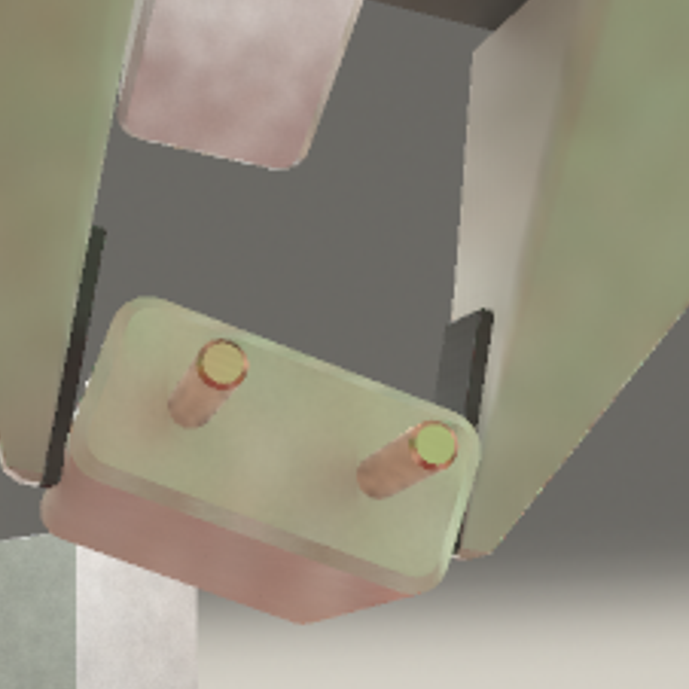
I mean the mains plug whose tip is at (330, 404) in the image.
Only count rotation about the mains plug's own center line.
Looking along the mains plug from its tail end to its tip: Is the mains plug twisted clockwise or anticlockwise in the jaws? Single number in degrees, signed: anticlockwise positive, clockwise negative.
+10.4

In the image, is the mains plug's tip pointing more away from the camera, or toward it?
toward

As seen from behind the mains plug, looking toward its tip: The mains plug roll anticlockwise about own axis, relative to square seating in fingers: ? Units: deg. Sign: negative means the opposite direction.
+10.4

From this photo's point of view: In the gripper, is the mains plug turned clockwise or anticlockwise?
clockwise

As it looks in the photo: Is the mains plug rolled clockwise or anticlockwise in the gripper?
clockwise
